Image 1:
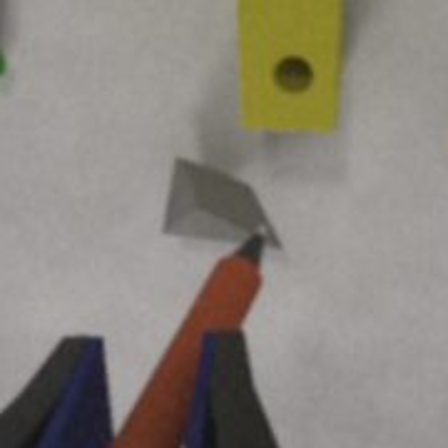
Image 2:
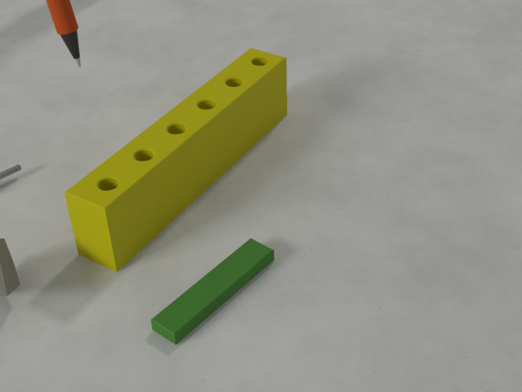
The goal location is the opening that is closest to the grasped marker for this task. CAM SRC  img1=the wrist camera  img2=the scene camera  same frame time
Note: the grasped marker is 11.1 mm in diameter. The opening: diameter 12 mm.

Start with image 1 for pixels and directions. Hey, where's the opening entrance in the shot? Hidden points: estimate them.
(293, 75)
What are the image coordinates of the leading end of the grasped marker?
(264, 226)
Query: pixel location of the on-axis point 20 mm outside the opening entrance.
(288, 103)
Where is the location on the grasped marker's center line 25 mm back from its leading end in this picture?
(230, 289)
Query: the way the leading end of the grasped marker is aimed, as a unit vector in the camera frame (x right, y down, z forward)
[0.27, -0.57, 0.77]
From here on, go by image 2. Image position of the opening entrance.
(108, 183)
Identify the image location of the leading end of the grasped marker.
(79, 66)
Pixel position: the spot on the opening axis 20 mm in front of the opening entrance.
(103, 155)
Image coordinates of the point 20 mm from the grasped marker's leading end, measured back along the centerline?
(67, 30)
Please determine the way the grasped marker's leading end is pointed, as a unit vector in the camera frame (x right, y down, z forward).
[0.18, 0.83, 0.53]
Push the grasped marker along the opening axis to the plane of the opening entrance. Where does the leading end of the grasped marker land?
(102, 186)
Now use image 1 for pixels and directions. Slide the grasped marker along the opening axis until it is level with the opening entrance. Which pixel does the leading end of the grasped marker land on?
(291, 88)
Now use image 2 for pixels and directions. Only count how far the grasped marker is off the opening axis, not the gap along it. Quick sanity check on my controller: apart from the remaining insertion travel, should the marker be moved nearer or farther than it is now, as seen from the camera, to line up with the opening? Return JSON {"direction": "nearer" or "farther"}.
{"direction": "farther"}
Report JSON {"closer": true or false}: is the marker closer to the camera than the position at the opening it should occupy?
{"closer": true}
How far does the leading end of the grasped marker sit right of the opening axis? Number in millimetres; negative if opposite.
-4
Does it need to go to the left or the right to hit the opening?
right
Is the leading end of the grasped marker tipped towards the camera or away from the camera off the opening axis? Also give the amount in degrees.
7° towards
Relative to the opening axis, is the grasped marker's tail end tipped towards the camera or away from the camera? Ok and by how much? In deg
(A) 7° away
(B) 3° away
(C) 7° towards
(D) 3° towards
A
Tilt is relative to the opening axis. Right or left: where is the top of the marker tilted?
left
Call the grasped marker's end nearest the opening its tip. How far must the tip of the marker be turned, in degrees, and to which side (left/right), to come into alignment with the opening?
7 degrees, left
